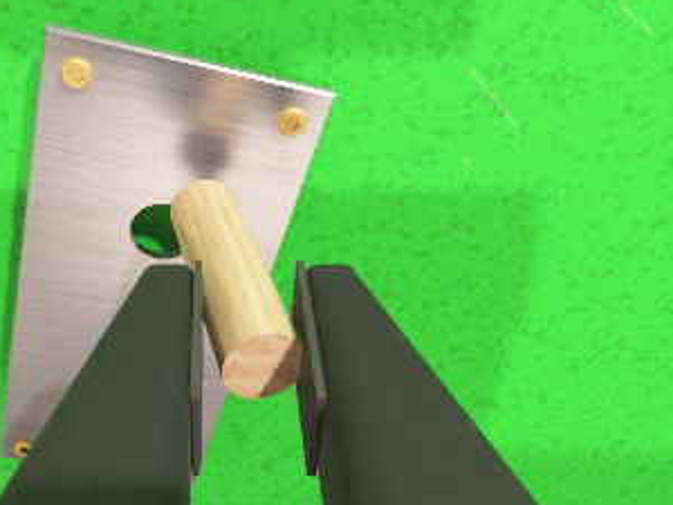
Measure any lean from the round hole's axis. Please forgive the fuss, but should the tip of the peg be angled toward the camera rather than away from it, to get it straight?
Yes
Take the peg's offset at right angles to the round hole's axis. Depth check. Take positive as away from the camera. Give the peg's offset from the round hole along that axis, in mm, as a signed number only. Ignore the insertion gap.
-11
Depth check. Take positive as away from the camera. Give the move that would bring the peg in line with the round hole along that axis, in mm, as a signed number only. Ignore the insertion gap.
+11
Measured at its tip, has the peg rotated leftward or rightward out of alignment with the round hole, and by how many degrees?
Leftward, 12°
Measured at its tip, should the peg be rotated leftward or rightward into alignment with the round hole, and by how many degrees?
Rightward, 12°
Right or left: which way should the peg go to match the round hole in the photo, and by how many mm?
Left, 6 mm
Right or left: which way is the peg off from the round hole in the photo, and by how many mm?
Right, 6 mm
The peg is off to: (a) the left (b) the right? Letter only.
b
